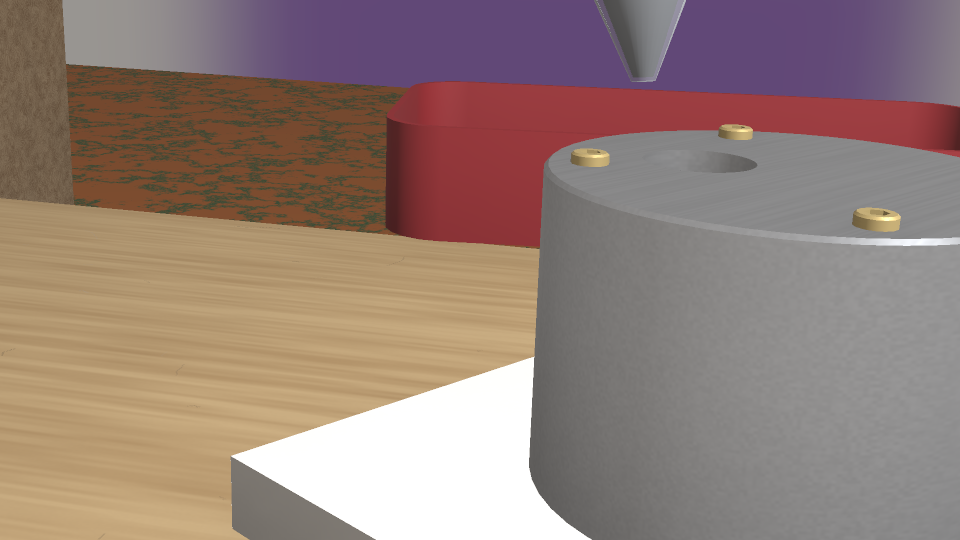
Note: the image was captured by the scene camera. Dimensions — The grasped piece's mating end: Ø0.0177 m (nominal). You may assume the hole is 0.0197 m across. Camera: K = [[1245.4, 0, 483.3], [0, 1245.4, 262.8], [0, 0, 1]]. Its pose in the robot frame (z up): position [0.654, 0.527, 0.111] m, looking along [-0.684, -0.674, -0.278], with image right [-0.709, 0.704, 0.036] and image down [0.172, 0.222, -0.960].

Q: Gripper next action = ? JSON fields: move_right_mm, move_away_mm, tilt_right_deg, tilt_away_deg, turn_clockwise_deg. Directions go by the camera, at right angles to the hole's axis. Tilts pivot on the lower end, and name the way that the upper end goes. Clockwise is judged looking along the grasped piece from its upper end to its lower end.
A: {"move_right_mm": 11.0, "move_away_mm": -16.6, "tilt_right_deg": 6, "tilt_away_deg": -5, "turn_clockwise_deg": 0}
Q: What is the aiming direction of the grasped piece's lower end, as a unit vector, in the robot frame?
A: [0.01, 0.13, -0.99]
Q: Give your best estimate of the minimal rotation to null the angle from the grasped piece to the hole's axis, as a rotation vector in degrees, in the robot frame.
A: [-8, 0, 0]
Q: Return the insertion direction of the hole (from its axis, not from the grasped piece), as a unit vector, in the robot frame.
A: [0.00, 0.00, -1.00]
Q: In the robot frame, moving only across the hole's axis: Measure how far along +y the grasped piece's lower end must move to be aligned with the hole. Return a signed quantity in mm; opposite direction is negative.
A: 19
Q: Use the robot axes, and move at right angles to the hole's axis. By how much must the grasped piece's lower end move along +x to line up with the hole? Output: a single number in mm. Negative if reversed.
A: 7
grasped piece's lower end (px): (643, 81)
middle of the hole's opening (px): (699, 160)
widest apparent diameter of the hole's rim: 115 px
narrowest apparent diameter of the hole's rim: 22 px
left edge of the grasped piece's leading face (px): (631, 81)
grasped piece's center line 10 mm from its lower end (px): (641, 26)
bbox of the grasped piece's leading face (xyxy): [631, 80, 655, 82]
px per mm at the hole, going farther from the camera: 1.1
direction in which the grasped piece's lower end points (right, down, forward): [0.05, 0.98, 0.18]
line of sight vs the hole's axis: 79.1°
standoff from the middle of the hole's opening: 11 mm
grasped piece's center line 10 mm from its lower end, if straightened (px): (647, 26)
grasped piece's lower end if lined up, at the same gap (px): (705, 97)
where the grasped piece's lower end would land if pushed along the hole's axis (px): (639, 139)
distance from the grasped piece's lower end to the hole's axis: 20 mm
